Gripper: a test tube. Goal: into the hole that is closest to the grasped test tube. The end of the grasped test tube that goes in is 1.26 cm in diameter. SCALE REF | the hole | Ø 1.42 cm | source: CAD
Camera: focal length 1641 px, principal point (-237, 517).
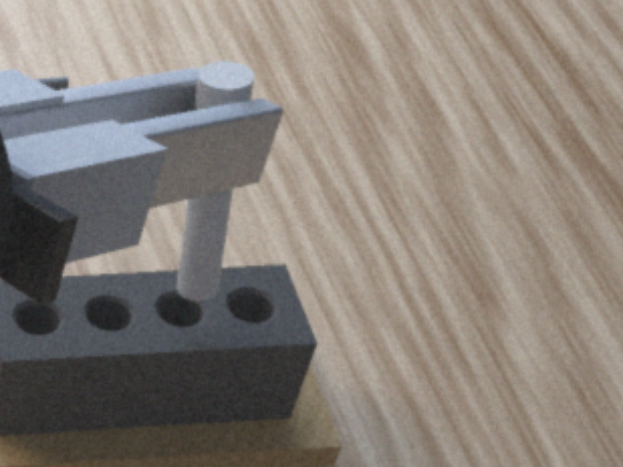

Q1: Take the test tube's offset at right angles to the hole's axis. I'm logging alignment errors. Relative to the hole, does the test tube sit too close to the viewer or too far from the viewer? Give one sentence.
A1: It sits too close to the viewer.
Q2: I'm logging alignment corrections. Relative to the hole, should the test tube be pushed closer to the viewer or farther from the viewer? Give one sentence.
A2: It should be pushed farther from the viewer.
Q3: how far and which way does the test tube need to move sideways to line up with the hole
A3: 3.3 mm left
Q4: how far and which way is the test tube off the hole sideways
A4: 3.3 mm right
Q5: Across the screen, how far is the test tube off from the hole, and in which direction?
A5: 3.3 mm to the right
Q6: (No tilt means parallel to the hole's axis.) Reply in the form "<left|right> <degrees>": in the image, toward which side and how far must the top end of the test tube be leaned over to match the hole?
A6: right 6
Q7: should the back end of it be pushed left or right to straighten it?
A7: right
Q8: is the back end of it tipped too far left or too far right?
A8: left
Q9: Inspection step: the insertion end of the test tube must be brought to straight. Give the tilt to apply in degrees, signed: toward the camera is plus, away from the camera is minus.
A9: -4°
